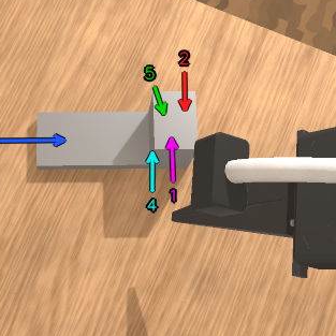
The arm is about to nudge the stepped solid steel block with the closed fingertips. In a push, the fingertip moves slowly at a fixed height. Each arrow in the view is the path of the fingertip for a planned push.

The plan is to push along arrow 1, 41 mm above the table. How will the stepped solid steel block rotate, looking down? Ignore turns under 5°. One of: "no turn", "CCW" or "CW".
CCW
